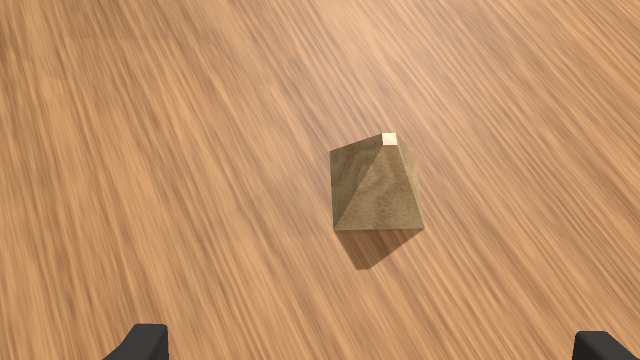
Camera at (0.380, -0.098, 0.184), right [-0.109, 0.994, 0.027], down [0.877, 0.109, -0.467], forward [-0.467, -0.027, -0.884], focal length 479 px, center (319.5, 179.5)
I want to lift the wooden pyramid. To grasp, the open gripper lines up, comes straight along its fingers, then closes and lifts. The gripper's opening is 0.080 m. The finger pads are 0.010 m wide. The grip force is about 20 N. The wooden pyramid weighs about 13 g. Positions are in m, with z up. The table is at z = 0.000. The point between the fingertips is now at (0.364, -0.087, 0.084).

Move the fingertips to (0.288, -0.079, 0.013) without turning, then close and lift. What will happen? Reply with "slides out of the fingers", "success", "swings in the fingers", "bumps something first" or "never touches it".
success
